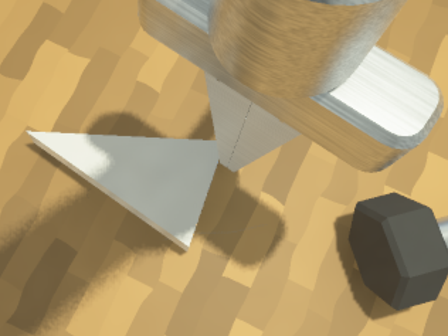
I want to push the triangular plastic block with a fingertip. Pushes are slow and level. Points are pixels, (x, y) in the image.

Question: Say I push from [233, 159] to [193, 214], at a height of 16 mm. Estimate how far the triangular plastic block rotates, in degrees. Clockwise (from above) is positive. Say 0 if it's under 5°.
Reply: 10
